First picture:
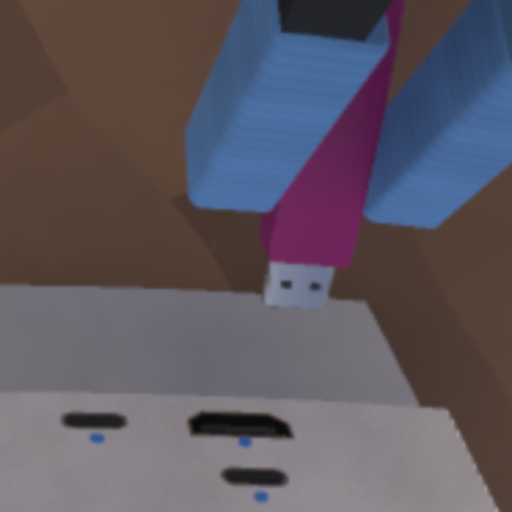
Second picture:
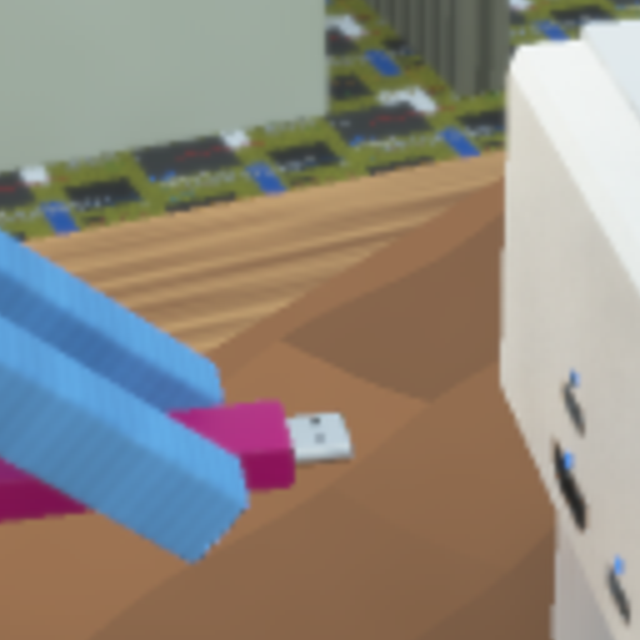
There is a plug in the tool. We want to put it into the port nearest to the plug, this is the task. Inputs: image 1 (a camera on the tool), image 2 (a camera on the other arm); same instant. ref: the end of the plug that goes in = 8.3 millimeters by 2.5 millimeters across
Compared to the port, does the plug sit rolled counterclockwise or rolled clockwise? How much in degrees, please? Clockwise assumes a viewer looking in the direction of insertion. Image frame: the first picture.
0 deg
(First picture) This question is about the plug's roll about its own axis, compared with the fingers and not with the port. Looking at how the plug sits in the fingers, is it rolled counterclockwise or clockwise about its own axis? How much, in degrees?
0 deg
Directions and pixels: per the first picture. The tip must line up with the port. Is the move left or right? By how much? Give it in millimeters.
0.0 mm
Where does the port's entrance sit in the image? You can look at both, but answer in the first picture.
(255, 477)
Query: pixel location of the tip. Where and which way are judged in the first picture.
(293, 303)
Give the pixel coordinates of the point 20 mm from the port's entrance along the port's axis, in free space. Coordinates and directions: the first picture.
(282, 355)
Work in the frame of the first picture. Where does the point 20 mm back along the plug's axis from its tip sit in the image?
(323, 154)
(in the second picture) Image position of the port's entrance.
(573, 409)
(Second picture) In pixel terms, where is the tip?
(346, 435)
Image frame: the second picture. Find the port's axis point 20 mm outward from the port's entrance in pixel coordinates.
(410, 428)
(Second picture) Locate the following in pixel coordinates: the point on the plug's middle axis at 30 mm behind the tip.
(89, 466)
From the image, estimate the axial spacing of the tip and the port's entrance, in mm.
27.7 mm
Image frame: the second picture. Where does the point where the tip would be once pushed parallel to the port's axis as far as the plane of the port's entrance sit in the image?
(573, 409)
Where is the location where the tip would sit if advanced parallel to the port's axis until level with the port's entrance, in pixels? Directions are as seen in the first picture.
(255, 477)
